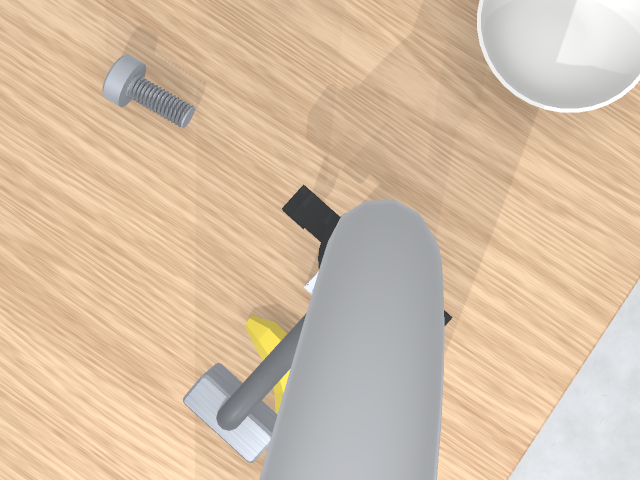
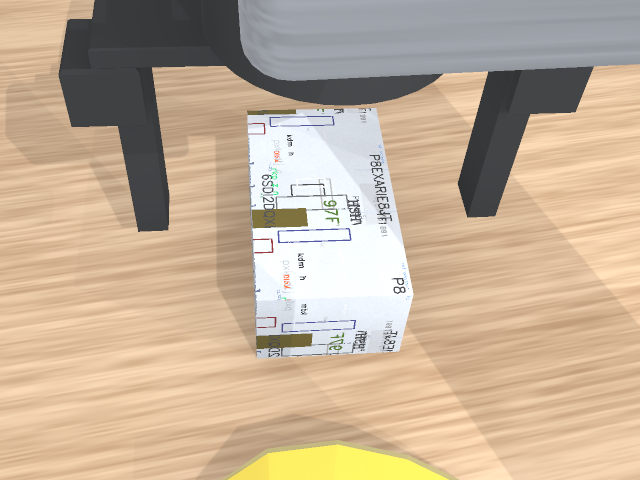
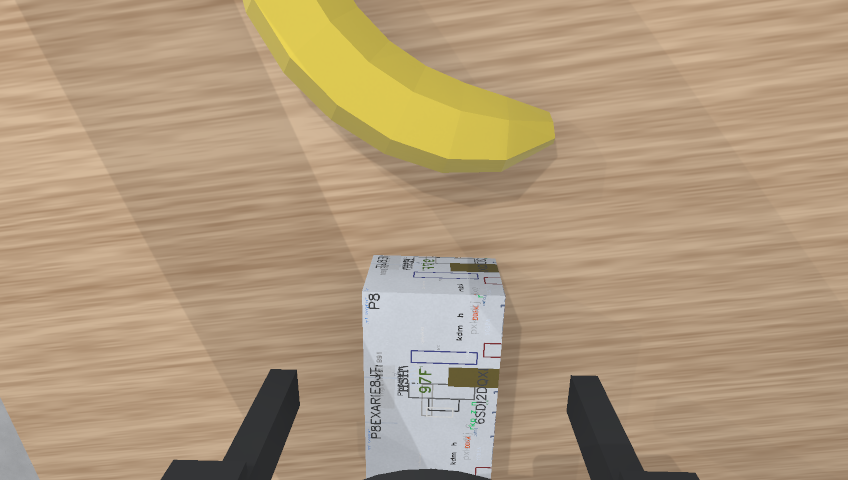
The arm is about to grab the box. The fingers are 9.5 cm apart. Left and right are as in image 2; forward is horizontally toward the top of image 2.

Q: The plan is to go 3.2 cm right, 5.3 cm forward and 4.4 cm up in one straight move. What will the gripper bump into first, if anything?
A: Nothing
